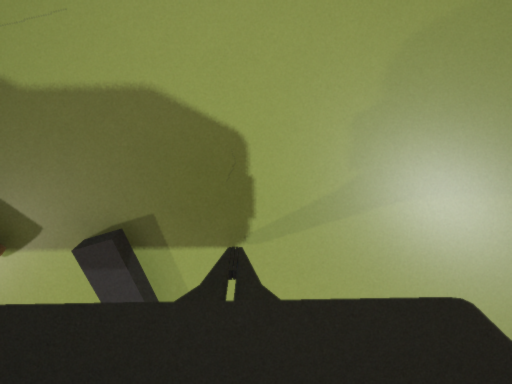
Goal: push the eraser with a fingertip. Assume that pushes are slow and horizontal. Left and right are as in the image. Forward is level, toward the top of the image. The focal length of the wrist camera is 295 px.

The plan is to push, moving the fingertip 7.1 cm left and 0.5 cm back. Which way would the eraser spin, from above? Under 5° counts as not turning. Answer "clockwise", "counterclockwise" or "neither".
counterclockwise

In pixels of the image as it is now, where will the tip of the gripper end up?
(87, 259)

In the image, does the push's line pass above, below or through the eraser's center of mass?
Above it

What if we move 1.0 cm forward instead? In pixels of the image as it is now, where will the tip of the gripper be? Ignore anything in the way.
(234, 231)

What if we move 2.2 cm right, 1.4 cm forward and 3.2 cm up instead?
(289, 260)
